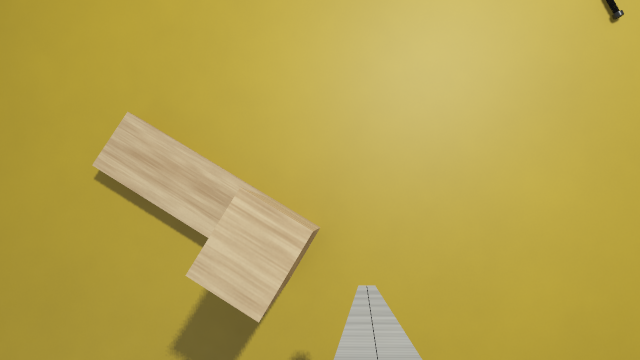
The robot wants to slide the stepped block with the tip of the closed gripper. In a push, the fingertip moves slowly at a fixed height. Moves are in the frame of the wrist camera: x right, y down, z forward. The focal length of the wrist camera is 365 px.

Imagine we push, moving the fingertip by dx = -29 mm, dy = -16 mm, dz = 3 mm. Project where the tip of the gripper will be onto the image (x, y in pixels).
(276, 250)

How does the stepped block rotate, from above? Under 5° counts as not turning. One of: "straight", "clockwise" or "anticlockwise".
straight

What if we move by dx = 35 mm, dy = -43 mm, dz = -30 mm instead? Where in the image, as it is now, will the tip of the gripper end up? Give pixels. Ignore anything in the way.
(534, 158)

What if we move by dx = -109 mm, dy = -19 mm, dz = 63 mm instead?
(124, 219)
